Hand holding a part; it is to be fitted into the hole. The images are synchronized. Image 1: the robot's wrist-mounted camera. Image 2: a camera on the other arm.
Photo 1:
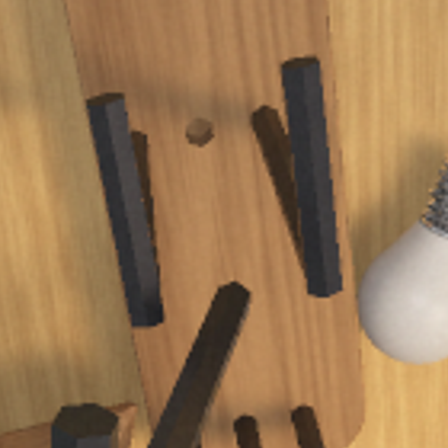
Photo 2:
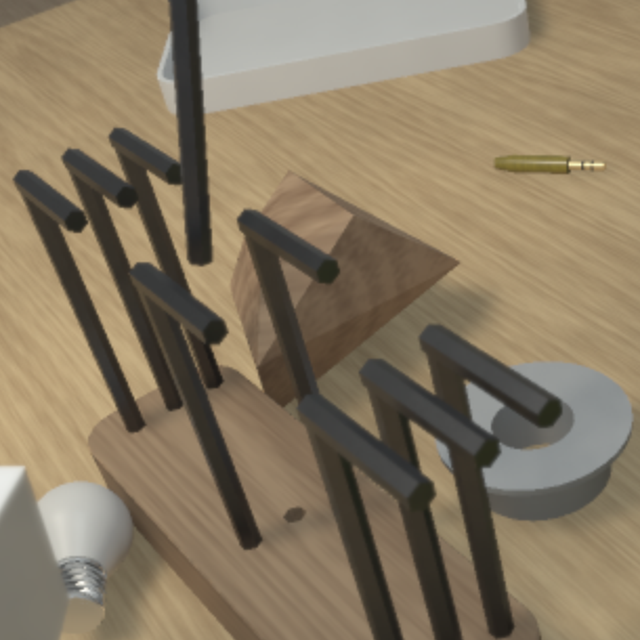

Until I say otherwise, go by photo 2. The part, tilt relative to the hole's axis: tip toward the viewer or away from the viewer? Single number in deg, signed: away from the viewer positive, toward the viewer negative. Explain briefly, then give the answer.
If it were straight, the part would be seen about 62° from end-on
It's seen about 68° from end-on
Its tail end leans 68 - 62 = 6° away from the viewer, so its tip points toward the viewer
=> -6

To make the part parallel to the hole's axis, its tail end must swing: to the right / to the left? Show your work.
Tip at (200, 262)
30 mm back along its center line: (190, 118)
If it were straight, that would be at (153, 129)
The difference has a component of 39.2 px to the right
At about 5.2 px/mm, that's 39.2 / 5.2 = 7.5 mm
Its tail end leans asin(7.5 / 30) = 14° that way, so its tip points to the left
=> Left
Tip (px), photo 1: (234, 297)
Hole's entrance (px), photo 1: (199, 132)
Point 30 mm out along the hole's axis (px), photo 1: (210, 182)
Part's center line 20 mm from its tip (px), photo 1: (207, 362)
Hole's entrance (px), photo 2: (294, 514)
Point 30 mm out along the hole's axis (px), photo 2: (262, 421)
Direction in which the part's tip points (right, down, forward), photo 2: [-0.05, 0.86, 0.52]
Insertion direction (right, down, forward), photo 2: [0.16, 0.75, 0.64]
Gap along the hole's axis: 71.8 mm
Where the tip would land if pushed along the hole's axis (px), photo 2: (287, 508)
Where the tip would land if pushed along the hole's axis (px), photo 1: (202, 149)

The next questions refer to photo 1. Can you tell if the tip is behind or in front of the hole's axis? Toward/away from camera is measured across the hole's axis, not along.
Behind

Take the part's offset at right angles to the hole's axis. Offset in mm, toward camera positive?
-3.3 mm
